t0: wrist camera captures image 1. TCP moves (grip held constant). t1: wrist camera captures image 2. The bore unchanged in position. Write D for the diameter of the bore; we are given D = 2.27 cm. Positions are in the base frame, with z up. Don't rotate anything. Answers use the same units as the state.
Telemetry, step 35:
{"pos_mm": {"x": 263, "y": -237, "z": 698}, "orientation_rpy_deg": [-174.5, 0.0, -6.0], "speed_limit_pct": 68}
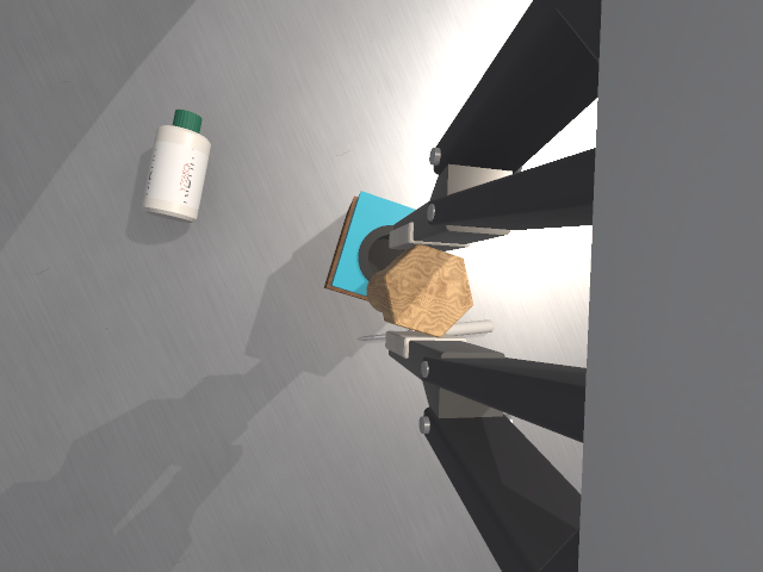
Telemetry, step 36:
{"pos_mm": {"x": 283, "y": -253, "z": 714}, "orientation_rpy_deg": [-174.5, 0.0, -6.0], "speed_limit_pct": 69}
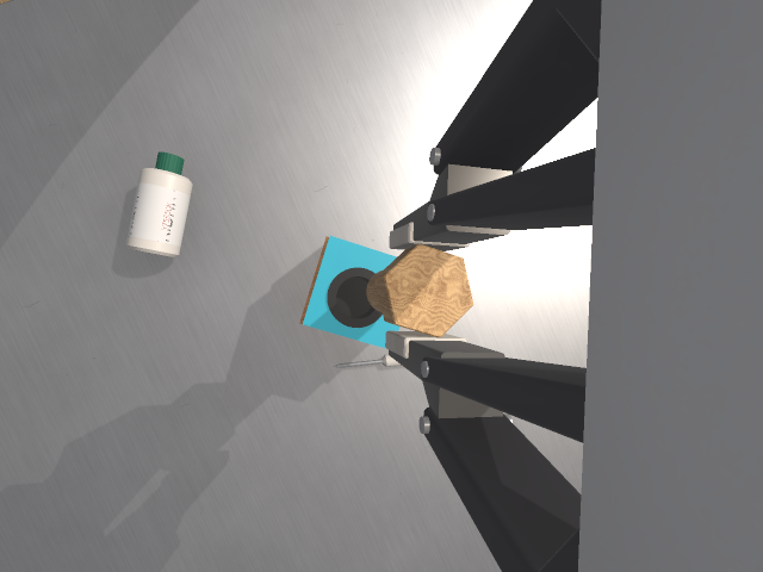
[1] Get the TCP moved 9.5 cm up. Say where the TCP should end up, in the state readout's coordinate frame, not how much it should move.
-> {"x": 283, "y": -253, "z": 809}
